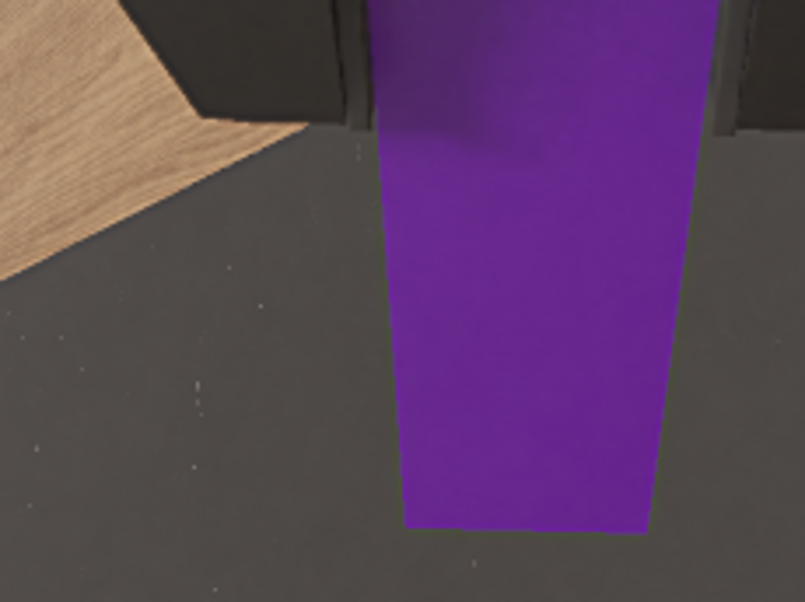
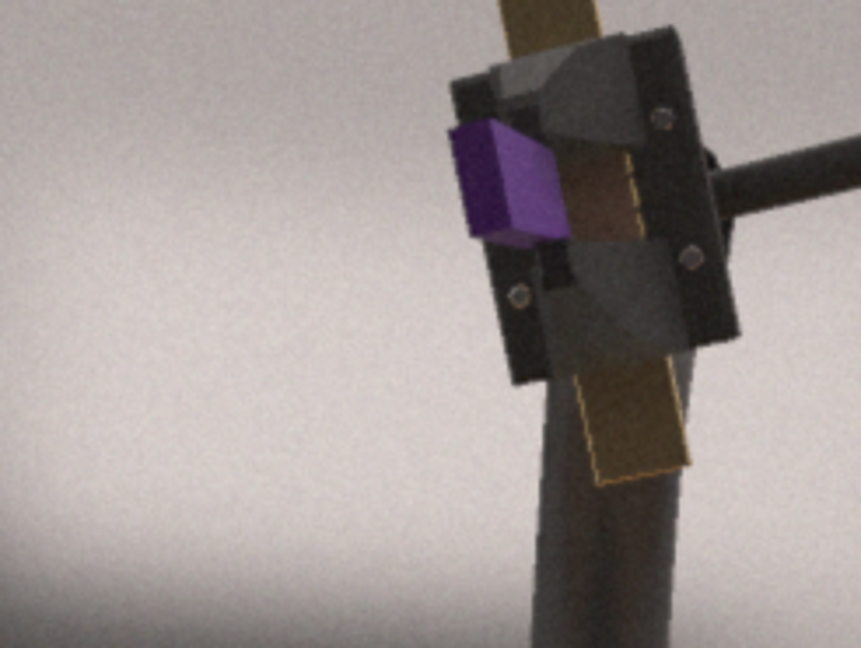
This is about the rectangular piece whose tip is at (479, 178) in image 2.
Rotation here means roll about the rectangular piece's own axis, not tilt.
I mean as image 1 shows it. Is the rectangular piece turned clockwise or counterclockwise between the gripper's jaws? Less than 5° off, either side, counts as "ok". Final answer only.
ok

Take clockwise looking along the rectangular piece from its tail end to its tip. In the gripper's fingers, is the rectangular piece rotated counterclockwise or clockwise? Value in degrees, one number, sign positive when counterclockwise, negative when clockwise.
0.0
